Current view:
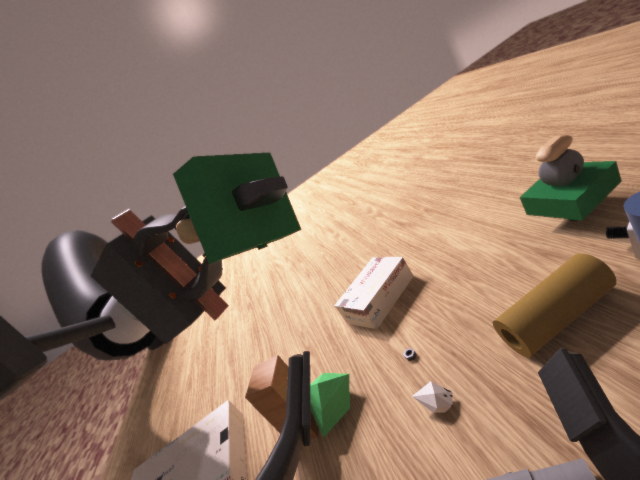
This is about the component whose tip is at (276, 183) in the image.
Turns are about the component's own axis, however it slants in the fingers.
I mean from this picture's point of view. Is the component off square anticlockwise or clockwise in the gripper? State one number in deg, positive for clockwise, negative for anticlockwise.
20
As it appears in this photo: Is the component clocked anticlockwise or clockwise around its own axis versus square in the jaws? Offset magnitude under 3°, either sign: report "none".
Clockwise
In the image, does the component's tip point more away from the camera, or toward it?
Toward
